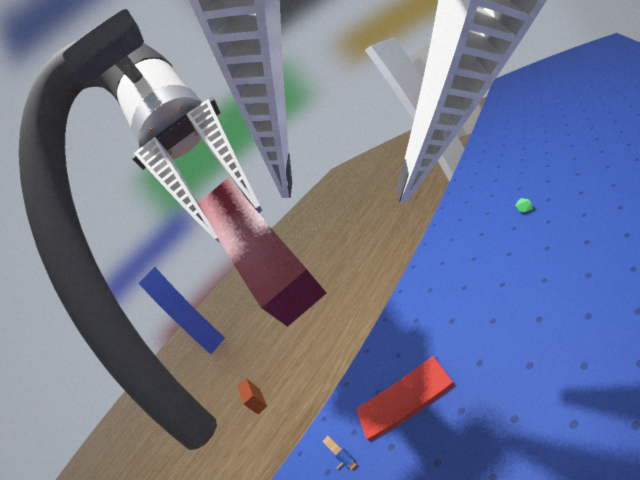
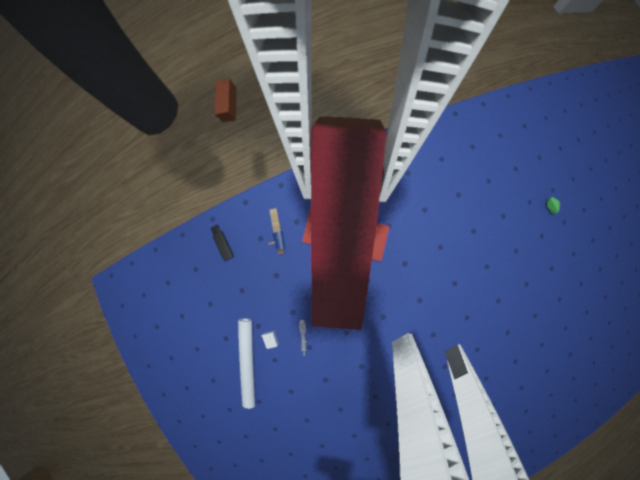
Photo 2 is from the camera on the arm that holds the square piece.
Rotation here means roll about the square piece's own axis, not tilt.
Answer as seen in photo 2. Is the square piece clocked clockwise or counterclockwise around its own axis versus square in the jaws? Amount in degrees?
4.1° clockwise
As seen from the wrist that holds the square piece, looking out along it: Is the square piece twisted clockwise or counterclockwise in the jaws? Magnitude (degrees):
4.1° clockwise
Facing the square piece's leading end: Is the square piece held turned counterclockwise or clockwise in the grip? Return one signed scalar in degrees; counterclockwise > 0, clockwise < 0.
4.1
